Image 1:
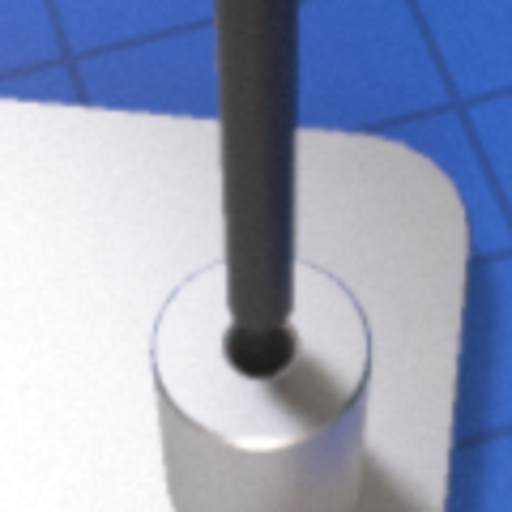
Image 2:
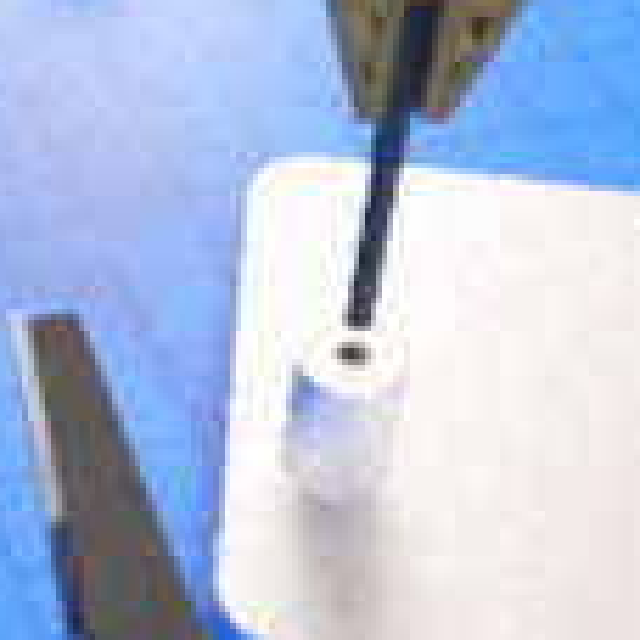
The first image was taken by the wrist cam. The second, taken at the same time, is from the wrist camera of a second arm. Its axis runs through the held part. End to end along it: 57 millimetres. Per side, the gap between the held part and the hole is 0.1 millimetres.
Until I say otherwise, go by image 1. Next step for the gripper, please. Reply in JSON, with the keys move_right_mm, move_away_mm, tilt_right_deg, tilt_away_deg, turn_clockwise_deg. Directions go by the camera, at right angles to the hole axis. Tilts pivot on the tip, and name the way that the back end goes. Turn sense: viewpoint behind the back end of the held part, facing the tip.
{"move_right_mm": 0.0, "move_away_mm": 0.0, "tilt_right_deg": 0, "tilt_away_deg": 0, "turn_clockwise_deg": 0}
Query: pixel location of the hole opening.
(261, 345)
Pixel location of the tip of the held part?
(260, 304)
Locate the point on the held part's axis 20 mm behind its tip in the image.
(258, 140)
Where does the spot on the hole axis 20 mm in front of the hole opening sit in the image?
(259, 194)
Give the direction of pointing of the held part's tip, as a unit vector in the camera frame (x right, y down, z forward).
[0.01, 0.45, 0.89]
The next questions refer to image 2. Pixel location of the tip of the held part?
(358, 322)
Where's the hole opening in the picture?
(353, 353)
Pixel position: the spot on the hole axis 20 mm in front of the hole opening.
(371, 248)
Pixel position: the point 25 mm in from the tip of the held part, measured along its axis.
(382, 185)
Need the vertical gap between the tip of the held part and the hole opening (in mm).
6
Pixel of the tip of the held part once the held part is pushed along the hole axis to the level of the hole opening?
(353, 353)
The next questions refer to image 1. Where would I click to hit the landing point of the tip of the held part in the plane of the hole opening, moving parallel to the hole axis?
(261, 345)
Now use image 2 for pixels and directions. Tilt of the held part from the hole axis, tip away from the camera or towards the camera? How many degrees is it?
0°
